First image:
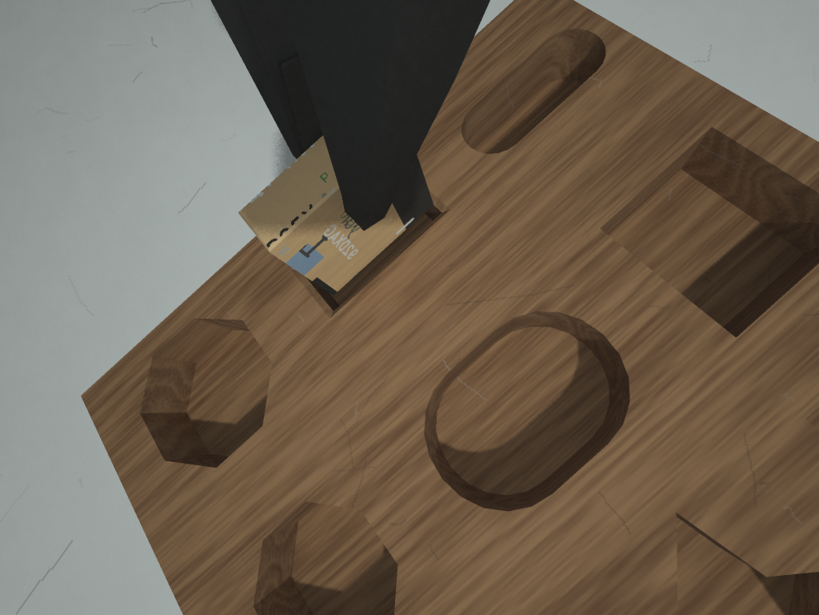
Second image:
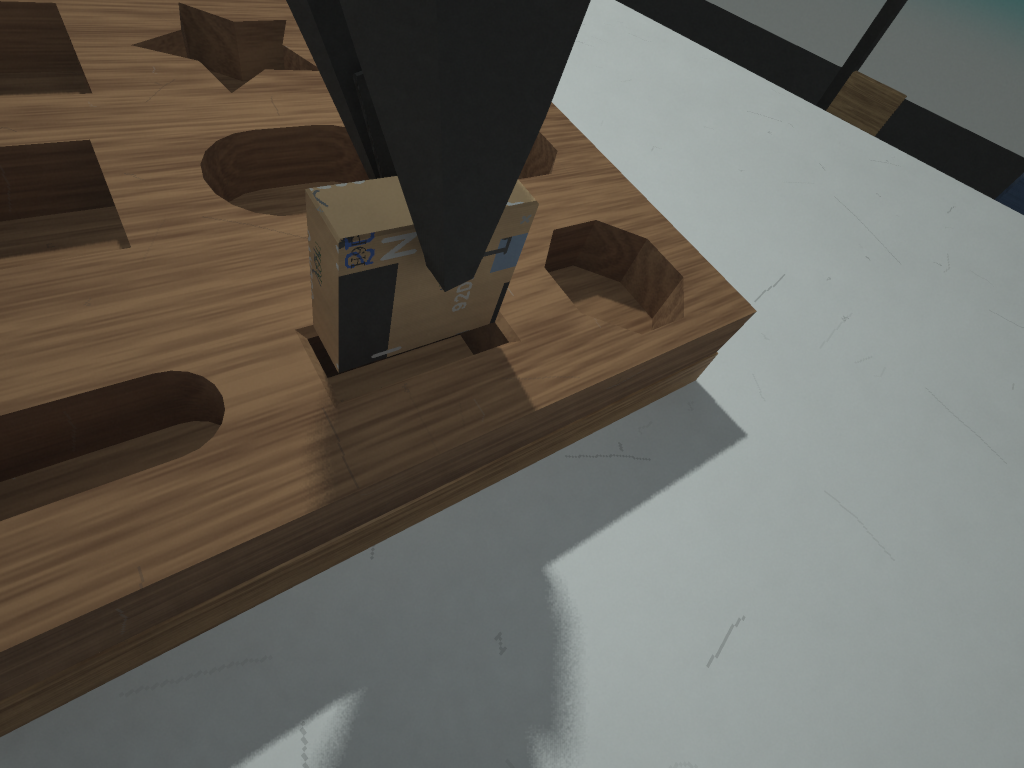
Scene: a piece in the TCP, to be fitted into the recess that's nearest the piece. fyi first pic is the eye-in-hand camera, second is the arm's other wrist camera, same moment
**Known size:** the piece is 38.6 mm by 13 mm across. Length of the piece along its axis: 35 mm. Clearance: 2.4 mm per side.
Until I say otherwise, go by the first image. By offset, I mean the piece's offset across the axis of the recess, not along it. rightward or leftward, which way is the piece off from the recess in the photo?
rightward
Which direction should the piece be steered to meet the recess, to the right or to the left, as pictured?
It should be steered to the left.
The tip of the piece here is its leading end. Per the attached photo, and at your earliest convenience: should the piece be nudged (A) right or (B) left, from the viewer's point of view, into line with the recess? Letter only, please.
B
